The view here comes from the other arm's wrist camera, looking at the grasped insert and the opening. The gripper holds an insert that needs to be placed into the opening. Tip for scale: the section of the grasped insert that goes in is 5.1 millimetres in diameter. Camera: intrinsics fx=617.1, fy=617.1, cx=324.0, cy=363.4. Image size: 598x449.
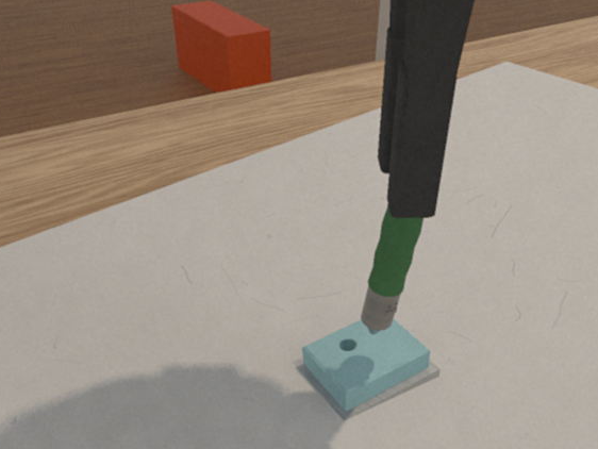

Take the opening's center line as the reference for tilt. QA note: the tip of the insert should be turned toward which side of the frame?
Right
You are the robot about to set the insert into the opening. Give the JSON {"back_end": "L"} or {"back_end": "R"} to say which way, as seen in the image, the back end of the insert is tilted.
{"back_end": "R"}
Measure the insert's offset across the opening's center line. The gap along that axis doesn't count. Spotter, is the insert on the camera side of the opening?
Yes
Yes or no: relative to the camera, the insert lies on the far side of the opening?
No
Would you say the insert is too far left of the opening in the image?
No
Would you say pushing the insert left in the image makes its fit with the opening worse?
No
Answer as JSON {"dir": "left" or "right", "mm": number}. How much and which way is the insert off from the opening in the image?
{"dir": "right", "mm": 8}
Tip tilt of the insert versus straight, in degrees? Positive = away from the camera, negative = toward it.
+3.3°
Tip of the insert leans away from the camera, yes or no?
Yes
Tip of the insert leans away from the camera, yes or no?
Yes
